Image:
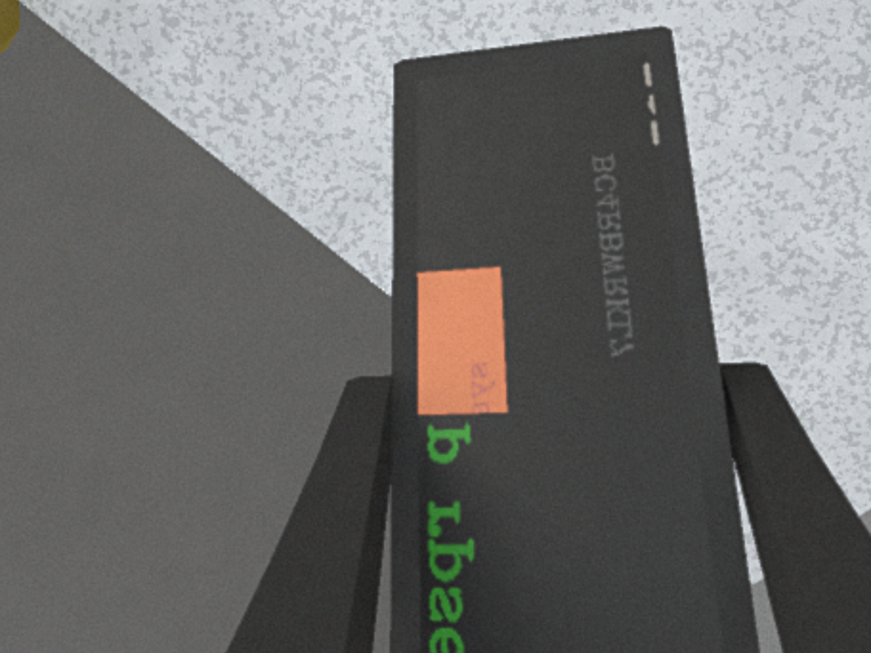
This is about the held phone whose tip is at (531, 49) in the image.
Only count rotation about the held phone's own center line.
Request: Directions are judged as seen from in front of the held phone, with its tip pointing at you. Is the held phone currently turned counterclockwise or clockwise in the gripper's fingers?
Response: Clockwise
